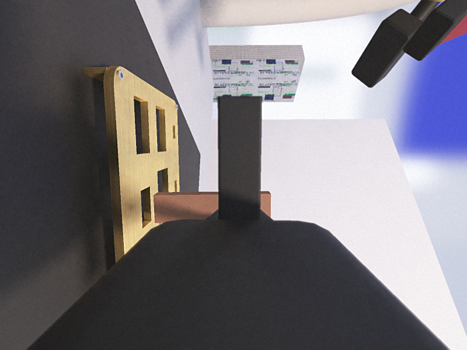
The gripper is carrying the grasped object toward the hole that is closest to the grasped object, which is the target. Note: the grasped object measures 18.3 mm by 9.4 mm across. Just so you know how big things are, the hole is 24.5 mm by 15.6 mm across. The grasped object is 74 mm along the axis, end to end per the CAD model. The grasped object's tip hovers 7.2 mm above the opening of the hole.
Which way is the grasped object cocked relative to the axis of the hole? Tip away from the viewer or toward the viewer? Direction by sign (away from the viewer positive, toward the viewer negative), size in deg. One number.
-2
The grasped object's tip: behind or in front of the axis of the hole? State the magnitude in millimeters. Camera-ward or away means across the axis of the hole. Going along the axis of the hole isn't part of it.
in front, 1.5 mm
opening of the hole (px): x=146, y=206
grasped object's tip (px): x=156, y=207
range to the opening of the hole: 17.0 cm
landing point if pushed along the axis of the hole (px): x=145, y=207
